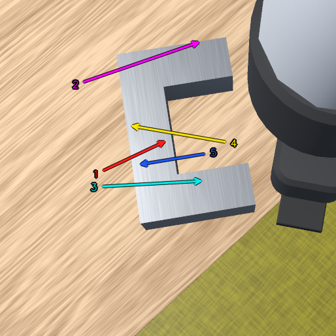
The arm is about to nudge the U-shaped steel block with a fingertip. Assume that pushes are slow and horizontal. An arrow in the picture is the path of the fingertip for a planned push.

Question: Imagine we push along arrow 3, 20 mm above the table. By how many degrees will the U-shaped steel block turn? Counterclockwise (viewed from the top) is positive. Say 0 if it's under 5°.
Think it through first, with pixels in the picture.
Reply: The push goes from (103, 186) to (200, 181).
In the picture, it goes mostly right.
The center of mass is at (176, 135).
The push's line passes below the center of mass.
Pushing right, below the center of mass, turns it counterclockwise.
Answer: 37
